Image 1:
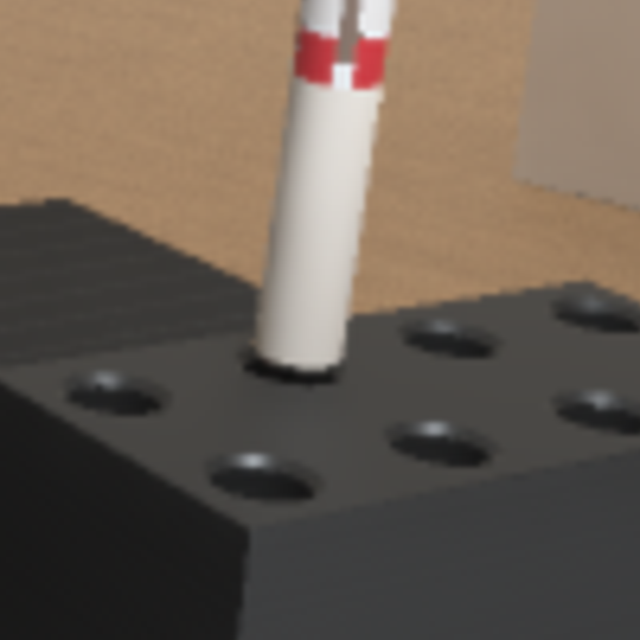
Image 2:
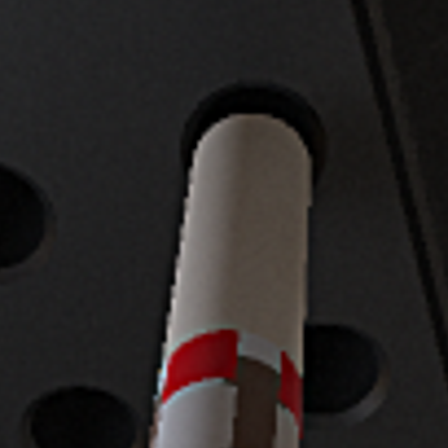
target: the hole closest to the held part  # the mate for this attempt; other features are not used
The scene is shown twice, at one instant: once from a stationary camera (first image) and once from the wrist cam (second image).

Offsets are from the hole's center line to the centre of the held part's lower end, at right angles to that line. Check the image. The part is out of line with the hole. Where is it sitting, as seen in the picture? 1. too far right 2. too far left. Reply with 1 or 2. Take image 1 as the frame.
1
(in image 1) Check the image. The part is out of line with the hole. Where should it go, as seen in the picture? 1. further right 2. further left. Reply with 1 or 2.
2
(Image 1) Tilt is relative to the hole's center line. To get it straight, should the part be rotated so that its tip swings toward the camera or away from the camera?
Toward the camera
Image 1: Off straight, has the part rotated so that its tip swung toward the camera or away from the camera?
Away from the camera
